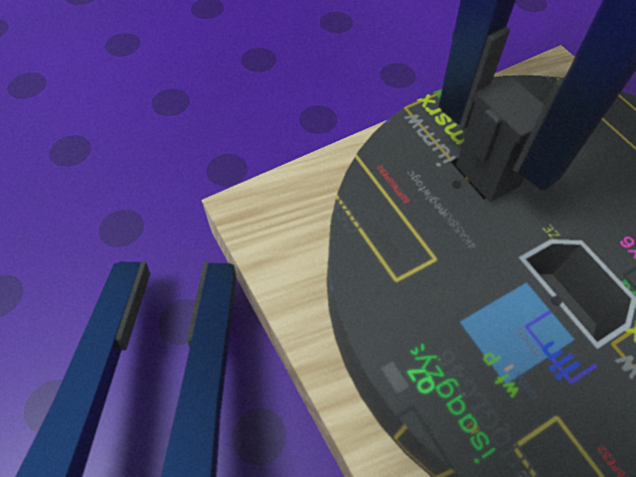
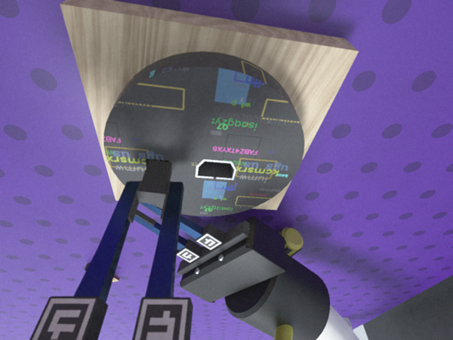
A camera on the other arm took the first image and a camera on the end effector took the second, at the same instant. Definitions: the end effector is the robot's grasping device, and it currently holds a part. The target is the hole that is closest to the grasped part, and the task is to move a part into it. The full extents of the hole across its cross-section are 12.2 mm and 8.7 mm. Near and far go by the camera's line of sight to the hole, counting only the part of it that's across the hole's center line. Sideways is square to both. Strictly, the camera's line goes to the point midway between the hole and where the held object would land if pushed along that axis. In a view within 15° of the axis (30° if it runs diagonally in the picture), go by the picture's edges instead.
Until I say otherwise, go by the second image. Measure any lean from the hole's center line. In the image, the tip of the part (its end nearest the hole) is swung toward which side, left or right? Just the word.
right
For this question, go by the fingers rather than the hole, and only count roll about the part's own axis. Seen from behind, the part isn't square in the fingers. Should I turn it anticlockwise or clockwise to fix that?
anticlockwise
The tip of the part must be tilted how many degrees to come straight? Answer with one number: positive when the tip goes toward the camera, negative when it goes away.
-2°
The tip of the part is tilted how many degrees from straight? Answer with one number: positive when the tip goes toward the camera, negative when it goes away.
+2°
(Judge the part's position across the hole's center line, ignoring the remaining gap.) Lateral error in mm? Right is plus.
1.8 mm
